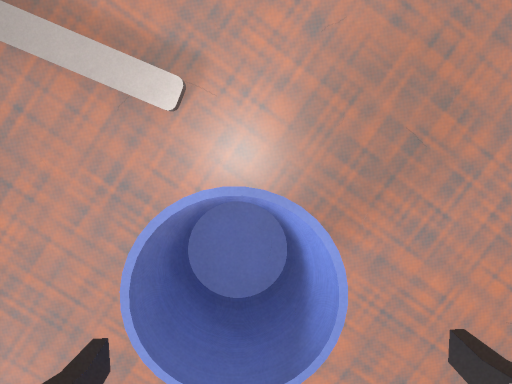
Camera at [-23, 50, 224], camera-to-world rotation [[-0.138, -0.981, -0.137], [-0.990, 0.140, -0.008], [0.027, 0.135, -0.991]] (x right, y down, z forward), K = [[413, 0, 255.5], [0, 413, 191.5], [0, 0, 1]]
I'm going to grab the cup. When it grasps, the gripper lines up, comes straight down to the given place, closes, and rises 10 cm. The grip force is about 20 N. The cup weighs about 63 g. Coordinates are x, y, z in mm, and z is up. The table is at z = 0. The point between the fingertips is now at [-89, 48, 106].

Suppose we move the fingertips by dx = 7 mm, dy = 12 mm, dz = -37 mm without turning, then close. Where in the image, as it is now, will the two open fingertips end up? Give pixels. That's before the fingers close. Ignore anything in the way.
[107, 292] and [372, 286]

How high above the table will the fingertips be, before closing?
69 mm

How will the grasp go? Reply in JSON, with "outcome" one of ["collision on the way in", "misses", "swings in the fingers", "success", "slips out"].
{"outcome": "success"}

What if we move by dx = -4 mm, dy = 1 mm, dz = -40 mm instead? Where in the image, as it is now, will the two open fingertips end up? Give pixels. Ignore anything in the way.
[141, 312] and [399, 306]

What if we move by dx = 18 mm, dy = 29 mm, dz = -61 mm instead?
[81, 253] and [315, 248]

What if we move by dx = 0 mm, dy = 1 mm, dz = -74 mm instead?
[156, 274] and [371, 269]

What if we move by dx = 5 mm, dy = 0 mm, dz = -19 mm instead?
[125, 312] and [420, 305]

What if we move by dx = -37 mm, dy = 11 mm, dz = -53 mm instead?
[138, 372] and [372, 366]
